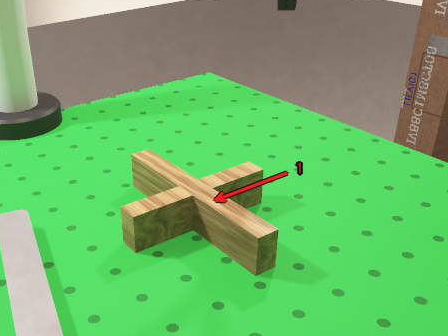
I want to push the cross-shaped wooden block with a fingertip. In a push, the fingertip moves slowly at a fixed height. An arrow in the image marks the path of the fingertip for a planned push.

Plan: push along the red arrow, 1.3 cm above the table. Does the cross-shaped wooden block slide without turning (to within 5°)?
Yes
